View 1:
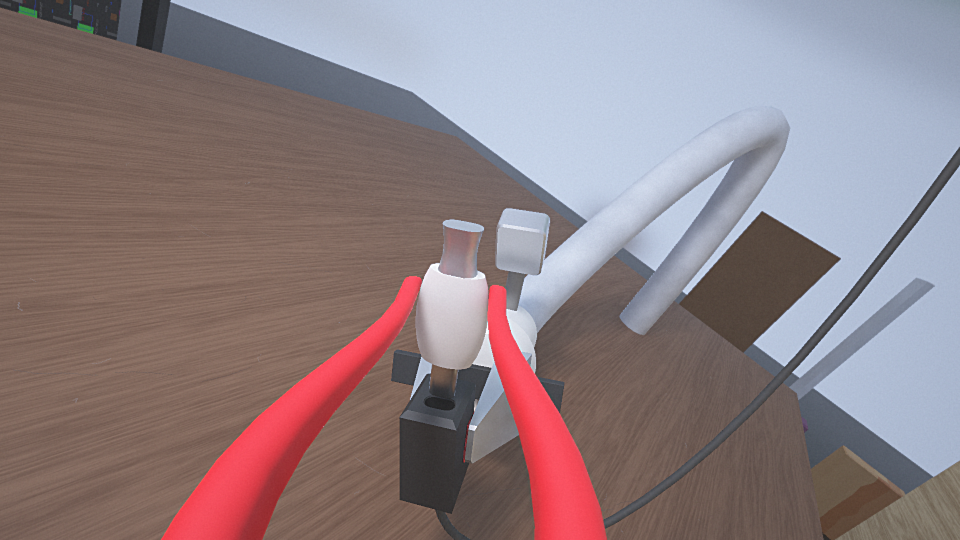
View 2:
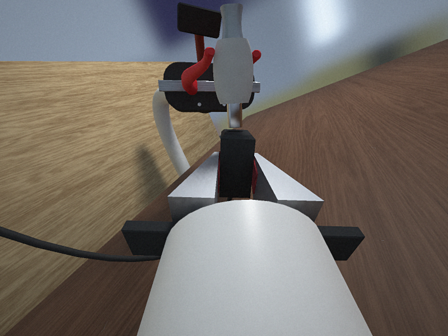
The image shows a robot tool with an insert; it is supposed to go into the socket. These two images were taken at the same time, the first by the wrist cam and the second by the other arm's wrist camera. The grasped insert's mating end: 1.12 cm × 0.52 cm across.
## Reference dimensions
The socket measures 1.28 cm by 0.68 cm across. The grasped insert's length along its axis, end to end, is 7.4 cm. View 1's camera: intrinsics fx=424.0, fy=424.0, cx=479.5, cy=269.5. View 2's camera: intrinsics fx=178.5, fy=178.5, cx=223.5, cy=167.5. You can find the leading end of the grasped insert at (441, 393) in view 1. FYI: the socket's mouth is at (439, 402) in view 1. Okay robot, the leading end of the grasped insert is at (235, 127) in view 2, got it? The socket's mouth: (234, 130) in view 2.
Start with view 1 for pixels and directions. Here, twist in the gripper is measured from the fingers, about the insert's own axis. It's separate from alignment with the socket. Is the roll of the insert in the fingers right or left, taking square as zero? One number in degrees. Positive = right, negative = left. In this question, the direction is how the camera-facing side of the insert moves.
-8

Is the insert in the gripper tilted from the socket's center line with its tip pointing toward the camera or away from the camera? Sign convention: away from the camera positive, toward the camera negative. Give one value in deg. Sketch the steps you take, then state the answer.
Tip at (441, 393)
50 mm back along its center line: (455, 286)
If it were straight, that would be at (445, 283)
The difference has a component of 2.5 px toward the camera
At about 1.07 px/mm, that's 2.5 / 1.07 = 2.3 mm
Its rear end leans asin(2.3 / 50) = 3° that way, so its tip points away from the camera
=> +3

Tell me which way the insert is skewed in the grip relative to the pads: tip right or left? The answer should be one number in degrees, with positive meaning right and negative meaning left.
-3

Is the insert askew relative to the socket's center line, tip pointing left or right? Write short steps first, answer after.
Tip at (441, 393)
50 mm back along its center line: (455, 286)
If it were straight, that would be at (445, 283)
The difference has a component of 9.7 px right
At about 2.69 px/mm, that's 9.7 / 2.69 = 3.6 mm
Its rear end leans asin(3.6 / 50) = 4° that way, so its tip points left
=> left

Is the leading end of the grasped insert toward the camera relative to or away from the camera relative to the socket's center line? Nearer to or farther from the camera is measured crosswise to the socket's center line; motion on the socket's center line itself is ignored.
away

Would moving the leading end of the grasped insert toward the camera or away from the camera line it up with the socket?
toward
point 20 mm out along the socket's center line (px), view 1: (441, 361)
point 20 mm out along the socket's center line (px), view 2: (236, 103)
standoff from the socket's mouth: 3.1 mm
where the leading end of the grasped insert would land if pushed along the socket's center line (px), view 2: (234, 131)
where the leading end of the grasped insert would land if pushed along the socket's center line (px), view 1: (441, 399)
